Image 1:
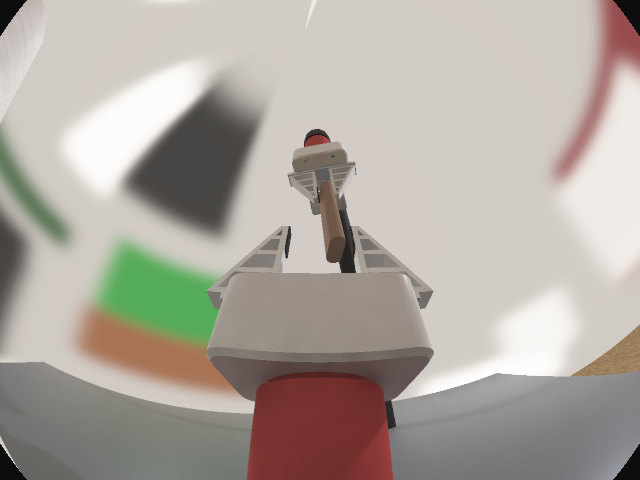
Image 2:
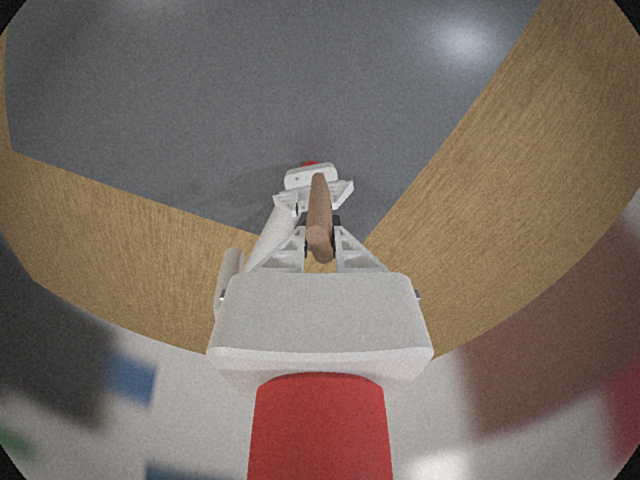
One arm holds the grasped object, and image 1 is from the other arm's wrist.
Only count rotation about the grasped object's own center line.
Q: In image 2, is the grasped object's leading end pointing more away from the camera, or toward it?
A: Away
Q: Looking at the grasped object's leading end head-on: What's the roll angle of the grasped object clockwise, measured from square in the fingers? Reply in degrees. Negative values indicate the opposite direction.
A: 18.2
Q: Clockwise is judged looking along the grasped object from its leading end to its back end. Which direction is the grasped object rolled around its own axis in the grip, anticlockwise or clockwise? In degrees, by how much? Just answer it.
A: Clockwise, 18.2°
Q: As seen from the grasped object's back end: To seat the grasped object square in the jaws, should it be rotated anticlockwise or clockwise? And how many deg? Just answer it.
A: Clockwise, 18.2°
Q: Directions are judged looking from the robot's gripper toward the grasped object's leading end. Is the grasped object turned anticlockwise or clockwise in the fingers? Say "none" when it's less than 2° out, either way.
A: Anticlockwise
